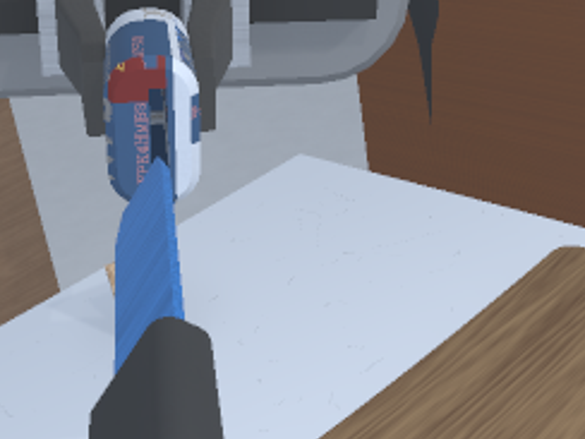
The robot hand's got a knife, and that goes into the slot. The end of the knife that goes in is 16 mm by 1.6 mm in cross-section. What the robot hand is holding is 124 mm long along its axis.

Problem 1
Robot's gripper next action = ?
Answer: Twist the knife 31° counterclockwise, as seen from its back end. Move the knife 3.9 mm right. Then push it straight in.
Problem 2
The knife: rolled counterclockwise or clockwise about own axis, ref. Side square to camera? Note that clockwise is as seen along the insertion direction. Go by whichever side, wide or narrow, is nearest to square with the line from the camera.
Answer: clockwise
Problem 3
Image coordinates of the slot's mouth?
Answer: (159, 131)
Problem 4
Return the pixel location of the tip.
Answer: (141, 185)
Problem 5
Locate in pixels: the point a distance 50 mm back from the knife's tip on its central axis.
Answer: (148, 352)
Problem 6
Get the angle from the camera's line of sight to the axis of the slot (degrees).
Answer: 23°
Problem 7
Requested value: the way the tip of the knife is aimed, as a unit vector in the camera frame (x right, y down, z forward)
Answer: [0.03, -0.42, 0.91]
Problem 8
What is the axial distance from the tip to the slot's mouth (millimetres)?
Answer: 22.3 mm
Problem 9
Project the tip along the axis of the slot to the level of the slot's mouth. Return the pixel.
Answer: (139, 135)
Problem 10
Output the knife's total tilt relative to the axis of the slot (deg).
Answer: 0°
